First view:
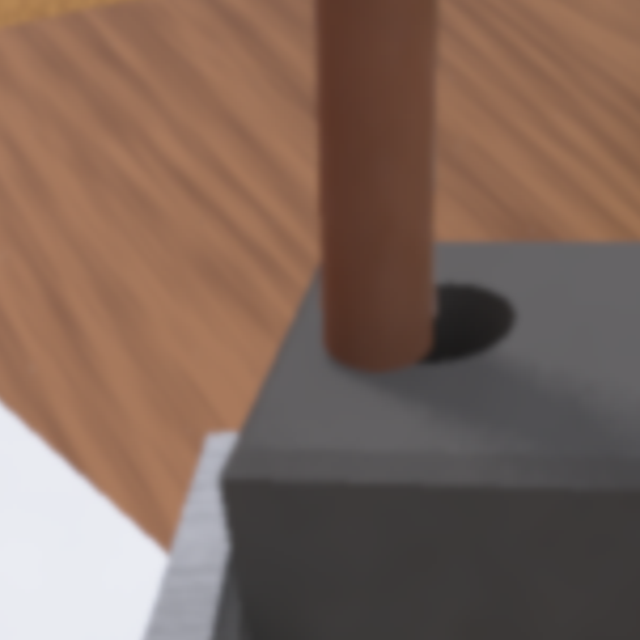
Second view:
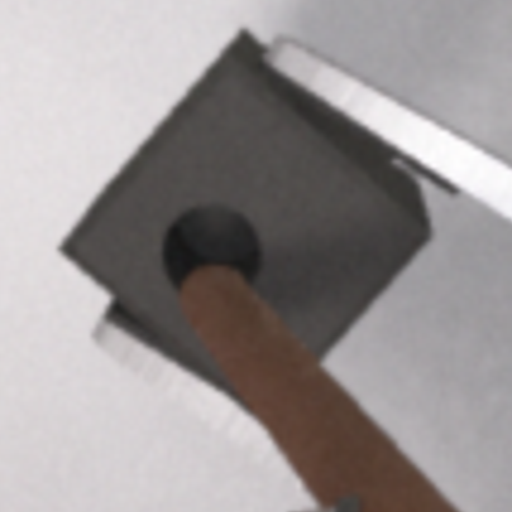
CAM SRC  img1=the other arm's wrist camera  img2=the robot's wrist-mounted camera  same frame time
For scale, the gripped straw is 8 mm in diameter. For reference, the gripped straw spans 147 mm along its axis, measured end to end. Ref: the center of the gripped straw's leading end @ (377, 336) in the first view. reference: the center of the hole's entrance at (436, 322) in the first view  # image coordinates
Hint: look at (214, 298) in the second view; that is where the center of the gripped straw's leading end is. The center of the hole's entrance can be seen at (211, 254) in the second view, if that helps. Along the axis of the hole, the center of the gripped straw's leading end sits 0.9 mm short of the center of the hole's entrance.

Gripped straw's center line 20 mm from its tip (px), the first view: (376, 101)
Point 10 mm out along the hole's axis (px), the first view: (423, 200)
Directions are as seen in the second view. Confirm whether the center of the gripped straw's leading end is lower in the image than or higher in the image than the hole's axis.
Lower
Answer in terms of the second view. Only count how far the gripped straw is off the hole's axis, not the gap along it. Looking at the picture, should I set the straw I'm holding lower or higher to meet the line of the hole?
higher
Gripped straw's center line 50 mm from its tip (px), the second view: (283, 383)
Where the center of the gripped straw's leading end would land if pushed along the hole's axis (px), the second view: (214, 297)
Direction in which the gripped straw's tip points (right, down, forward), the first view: [-0.01, 0.82, 0.57]
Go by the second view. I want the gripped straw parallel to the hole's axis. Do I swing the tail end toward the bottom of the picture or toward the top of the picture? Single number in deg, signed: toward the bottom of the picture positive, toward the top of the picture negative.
1
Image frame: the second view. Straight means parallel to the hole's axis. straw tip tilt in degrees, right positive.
-11
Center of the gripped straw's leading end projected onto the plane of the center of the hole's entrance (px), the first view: (378, 347)
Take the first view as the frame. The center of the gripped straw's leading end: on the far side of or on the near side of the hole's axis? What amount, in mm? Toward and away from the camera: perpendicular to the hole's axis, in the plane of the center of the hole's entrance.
Near side, 2.6 mm
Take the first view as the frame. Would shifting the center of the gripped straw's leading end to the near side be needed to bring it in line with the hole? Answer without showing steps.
No
